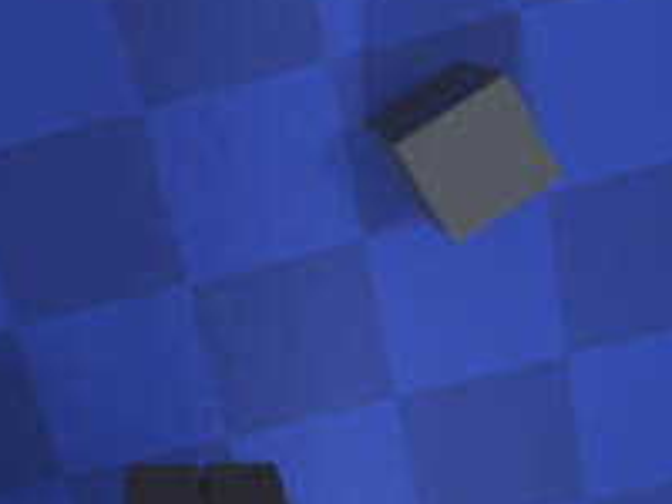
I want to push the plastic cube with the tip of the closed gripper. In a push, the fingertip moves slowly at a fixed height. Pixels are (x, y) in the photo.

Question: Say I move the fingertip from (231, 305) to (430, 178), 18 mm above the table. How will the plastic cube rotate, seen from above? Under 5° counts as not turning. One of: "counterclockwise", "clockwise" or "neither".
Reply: neither
